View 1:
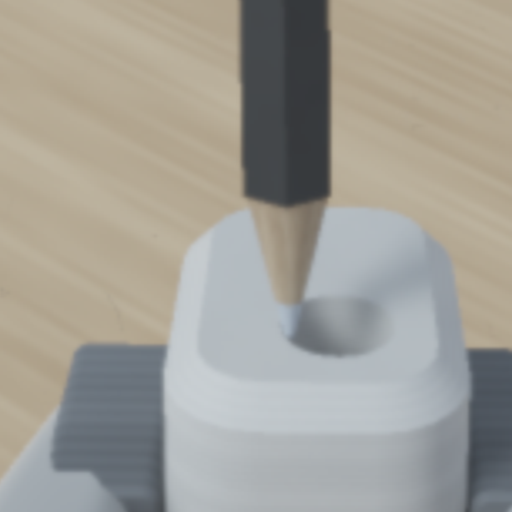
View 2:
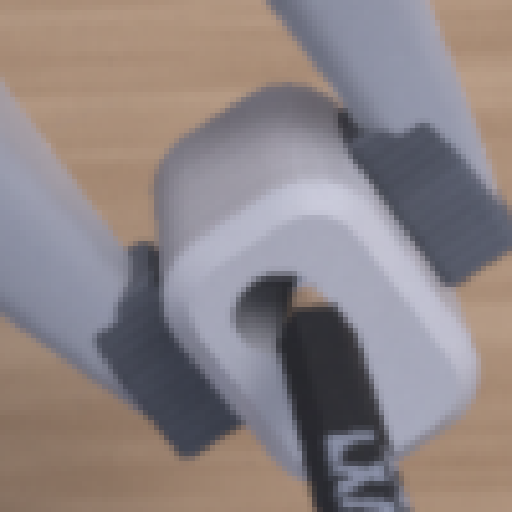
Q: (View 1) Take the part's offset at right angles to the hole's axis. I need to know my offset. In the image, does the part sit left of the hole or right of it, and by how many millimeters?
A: Left of it, 4 mm

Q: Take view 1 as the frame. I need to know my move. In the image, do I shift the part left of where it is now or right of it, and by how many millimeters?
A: Right of it, 4 mm

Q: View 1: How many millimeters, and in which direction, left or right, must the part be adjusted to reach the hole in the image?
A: 4 mm, right

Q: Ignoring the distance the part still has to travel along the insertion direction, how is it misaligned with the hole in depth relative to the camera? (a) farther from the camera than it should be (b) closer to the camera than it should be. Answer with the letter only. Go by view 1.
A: b

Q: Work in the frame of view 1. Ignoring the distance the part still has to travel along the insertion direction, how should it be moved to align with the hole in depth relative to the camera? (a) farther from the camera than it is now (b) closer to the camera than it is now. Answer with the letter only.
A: a
